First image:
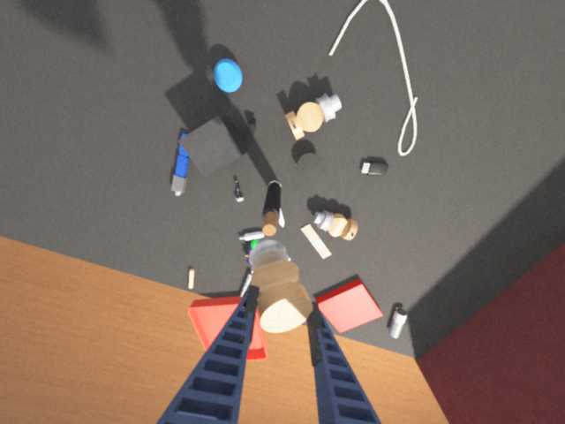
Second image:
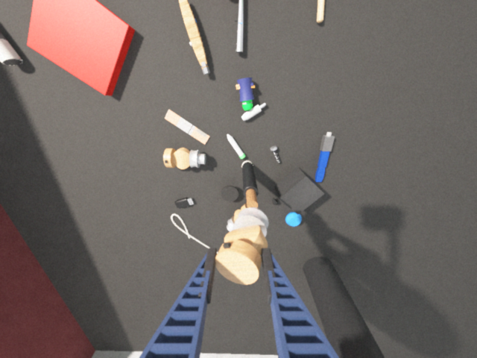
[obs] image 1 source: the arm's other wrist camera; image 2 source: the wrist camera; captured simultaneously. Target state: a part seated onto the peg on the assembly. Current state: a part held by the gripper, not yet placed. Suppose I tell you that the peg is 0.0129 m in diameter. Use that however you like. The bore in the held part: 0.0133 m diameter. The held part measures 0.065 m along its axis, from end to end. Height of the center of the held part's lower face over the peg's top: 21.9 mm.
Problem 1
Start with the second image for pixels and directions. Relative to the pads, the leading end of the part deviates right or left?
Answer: right
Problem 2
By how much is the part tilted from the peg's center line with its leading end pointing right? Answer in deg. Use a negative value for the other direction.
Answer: 17
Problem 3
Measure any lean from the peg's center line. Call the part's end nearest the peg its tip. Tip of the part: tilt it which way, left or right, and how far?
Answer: 17° to the left
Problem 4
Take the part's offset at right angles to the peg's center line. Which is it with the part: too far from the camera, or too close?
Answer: Too close to the camera, 3.8 mm.
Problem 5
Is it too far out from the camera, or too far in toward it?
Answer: Too far in toward the camera, 3.8 mm.
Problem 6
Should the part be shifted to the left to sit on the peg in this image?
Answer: Yes
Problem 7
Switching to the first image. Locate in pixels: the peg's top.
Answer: (269, 230)
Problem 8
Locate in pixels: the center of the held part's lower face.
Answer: (264, 246)
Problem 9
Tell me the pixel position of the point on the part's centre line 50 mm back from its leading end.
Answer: (280, 294)
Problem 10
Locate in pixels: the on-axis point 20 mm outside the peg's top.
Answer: (267, 242)
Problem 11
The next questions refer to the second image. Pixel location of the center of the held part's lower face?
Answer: (255, 214)
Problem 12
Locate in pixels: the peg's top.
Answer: (252, 205)
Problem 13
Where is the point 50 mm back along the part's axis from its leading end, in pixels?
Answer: (241, 251)
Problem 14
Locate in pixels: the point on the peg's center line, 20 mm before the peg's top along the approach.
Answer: (253, 216)
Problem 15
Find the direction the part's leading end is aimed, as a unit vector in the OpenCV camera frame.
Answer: [0.30, -0.42, 0.86]
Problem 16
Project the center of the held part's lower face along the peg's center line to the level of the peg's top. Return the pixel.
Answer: (253, 202)
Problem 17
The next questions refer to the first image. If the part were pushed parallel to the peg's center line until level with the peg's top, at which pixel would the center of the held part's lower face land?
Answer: (266, 233)
